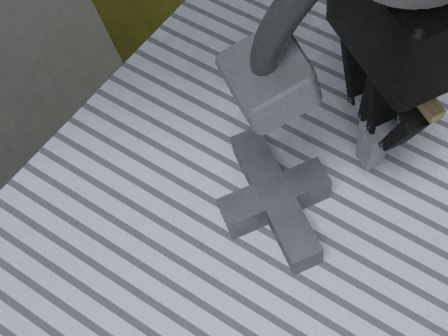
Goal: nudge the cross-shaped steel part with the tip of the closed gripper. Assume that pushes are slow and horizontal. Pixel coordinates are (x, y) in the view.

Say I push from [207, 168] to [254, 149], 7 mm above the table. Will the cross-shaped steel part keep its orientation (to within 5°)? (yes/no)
no
